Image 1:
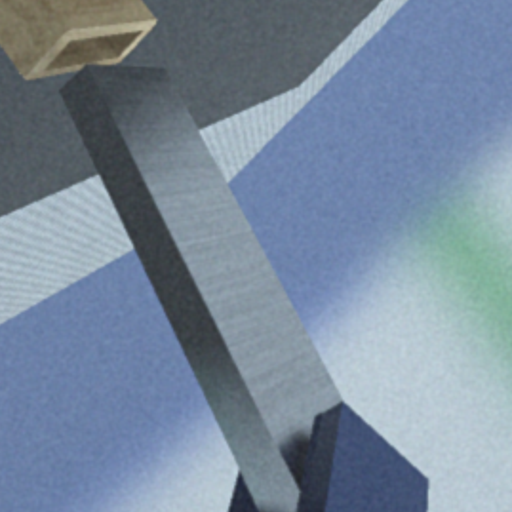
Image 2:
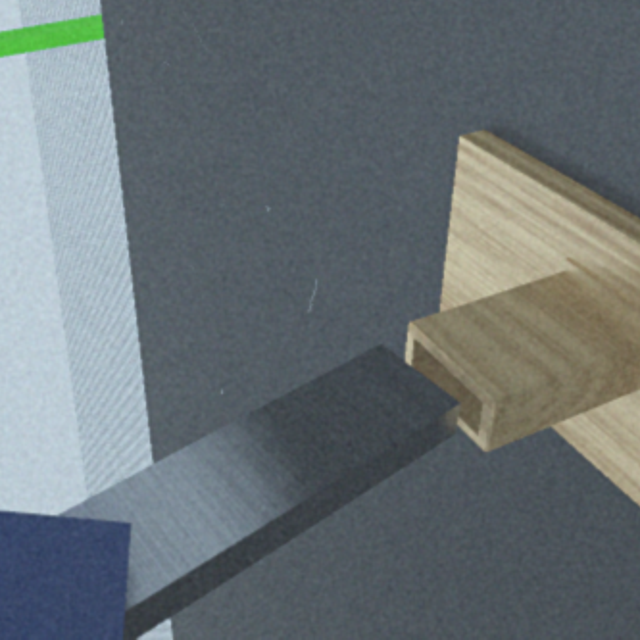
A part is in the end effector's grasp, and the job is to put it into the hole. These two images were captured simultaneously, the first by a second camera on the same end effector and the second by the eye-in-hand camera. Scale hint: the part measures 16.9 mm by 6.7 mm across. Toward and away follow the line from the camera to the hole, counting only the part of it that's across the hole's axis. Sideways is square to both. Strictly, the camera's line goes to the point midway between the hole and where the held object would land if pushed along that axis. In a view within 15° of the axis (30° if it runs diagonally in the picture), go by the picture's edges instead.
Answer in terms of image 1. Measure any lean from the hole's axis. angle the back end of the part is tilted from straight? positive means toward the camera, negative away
+8°

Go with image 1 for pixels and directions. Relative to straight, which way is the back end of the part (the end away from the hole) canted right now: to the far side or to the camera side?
Camera side

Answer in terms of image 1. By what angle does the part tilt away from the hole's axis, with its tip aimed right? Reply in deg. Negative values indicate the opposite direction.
8

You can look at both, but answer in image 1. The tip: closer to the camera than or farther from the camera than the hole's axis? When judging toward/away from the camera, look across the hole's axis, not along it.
Farther

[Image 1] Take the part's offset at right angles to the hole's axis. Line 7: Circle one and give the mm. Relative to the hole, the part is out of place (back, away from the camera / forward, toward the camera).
Back, away from the camera, 1.1 mm
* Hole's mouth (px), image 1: (96, 49)
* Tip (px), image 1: (114, 78)
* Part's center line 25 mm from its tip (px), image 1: (183, 214)
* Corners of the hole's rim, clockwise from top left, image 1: (70, 40), (144, 29), (118, 57), (42, 71)
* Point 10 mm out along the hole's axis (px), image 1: (132, 98)
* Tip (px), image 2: (417, 387)
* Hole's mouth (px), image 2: (444, 384)
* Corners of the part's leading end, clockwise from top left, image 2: (381, 343), (461, 403), (455, 434), (377, 373)
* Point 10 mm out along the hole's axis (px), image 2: (395, 403)
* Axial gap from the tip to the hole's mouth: 5.3 mm
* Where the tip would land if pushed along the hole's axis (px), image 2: (442, 378)
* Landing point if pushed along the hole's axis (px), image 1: (95, 53)
